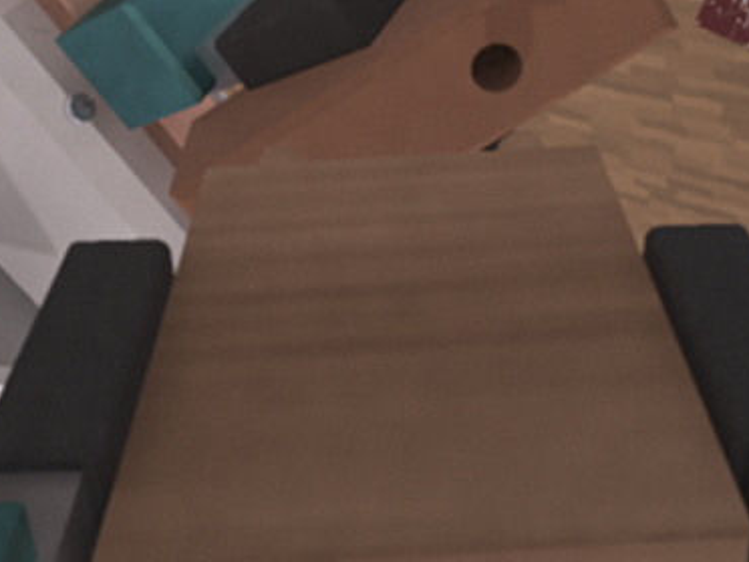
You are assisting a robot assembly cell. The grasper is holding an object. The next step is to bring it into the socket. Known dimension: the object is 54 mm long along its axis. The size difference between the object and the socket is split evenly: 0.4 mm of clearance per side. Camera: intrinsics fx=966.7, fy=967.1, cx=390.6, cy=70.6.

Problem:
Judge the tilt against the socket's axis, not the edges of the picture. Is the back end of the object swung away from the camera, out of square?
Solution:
Yes
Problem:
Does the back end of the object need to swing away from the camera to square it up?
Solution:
No
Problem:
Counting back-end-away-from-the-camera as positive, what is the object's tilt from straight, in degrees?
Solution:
5 degrees
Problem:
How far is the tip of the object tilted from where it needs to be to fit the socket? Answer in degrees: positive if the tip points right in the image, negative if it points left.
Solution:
+4°
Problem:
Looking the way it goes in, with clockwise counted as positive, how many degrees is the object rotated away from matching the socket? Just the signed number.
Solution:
+29
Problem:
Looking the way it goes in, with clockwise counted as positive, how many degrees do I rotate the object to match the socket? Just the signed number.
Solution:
-29
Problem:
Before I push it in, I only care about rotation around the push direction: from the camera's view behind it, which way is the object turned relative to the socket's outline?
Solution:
Clockwise
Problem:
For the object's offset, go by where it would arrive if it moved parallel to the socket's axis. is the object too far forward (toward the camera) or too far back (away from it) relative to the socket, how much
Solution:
too far back, 0.6 mm
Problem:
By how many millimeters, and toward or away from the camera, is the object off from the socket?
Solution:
0.6 mm away from the camera.
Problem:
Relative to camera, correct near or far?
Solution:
Near
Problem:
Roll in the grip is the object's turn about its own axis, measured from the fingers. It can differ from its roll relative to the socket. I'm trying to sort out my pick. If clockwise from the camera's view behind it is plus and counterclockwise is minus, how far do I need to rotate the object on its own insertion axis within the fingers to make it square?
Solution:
2°
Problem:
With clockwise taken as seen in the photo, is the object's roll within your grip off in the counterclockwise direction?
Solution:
Yes
